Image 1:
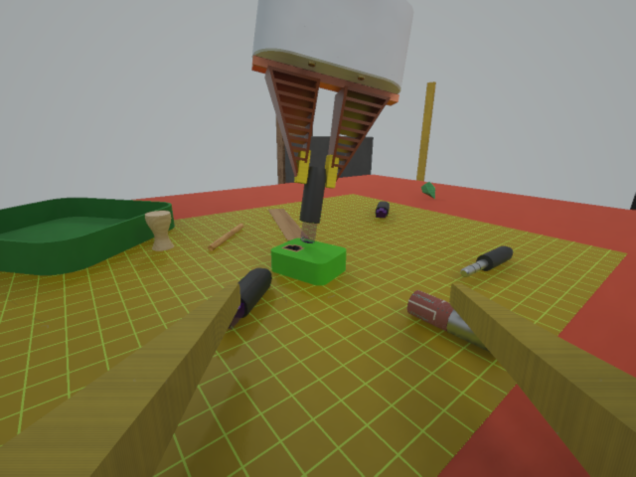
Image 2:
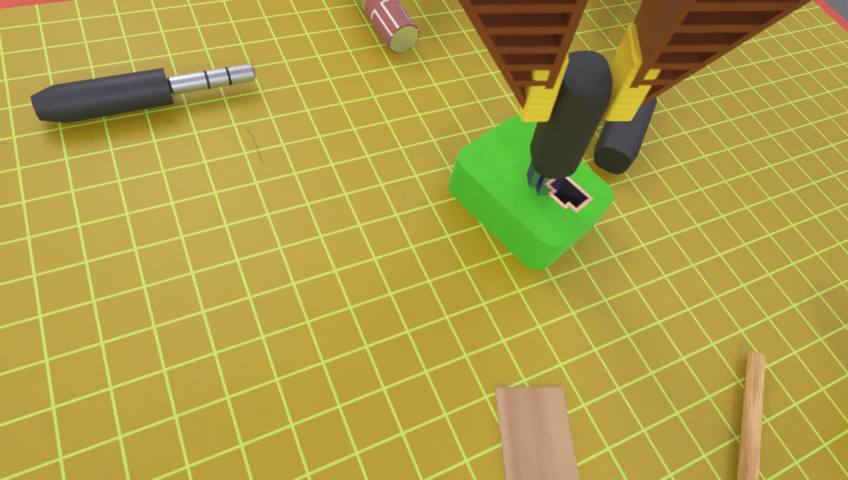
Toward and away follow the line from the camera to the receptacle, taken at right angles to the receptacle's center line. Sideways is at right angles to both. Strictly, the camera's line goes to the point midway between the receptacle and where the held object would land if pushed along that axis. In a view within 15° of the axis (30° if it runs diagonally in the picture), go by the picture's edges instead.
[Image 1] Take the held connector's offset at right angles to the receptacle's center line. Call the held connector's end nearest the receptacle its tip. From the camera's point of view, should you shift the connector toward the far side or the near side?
The near side
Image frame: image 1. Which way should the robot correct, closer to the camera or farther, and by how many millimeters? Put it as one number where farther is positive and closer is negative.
-1.4 mm
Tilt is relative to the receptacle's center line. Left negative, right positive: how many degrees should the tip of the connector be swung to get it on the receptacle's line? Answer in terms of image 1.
8.2°
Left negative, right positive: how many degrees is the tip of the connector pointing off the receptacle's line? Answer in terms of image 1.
-8.2°
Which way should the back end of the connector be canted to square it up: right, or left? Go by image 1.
It should be canted left.
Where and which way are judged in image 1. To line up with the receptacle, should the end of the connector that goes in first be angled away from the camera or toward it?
away
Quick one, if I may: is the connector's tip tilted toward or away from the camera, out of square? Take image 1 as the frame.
Toward
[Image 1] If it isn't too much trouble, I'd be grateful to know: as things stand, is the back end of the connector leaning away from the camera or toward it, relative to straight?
Away
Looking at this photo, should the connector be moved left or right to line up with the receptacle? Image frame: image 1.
It should be moved left.
